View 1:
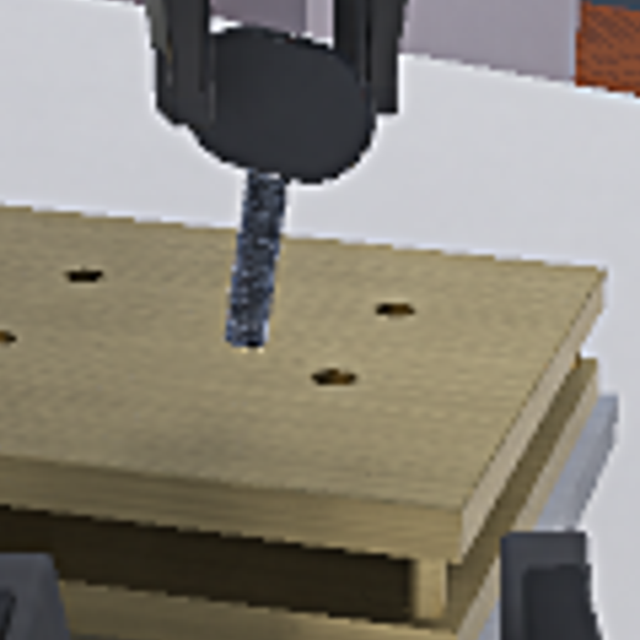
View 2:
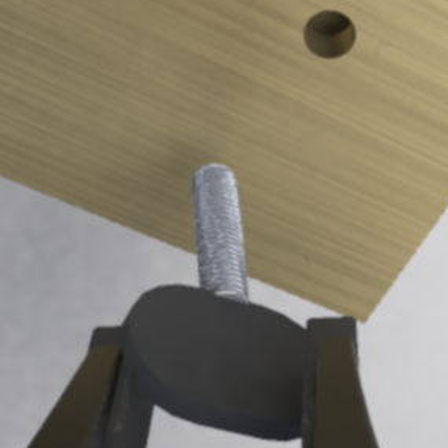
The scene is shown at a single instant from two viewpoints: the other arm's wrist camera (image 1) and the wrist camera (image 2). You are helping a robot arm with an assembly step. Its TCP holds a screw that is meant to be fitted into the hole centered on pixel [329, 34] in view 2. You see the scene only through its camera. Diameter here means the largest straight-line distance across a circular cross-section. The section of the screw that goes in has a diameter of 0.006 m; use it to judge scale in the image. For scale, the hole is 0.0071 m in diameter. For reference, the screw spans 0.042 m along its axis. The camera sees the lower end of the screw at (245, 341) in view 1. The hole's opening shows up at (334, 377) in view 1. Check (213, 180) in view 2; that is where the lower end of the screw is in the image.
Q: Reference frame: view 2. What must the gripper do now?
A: Swing the screw's rear end 7 degrees left and 6 degrees to the near side, pivoting on its tip. Move the screw 14.7 mm right and 16.7 mm to the near side. Then slide it straight in.

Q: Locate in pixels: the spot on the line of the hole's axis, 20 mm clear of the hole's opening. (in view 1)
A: (335, 245)

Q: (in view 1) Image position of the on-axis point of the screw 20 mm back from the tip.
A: (264, 202)

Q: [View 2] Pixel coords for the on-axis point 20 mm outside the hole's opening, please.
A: (332, 106)

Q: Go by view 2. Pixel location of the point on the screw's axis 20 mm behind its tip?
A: (223, 282)

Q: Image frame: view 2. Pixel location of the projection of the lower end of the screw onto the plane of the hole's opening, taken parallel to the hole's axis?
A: (218, 136)

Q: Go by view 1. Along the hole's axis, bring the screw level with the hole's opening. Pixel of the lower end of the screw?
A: (245, 421)
